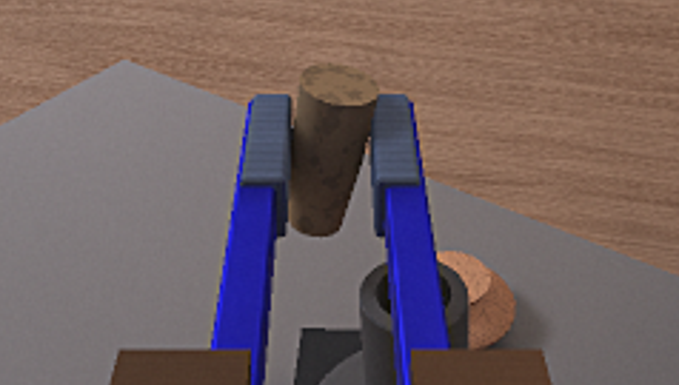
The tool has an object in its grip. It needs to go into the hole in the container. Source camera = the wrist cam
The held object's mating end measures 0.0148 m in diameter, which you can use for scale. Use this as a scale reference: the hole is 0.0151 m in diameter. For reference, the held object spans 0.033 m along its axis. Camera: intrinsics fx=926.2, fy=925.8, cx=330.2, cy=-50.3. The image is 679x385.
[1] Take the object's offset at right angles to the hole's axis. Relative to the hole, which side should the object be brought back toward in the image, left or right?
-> Right
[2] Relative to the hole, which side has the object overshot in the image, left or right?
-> Left
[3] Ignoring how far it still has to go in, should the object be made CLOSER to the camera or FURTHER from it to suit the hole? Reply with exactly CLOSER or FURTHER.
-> CLOSER
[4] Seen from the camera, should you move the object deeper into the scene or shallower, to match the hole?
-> Shallower
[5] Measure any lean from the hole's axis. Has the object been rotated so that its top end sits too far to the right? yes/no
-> yes
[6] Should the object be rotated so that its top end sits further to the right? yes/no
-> no
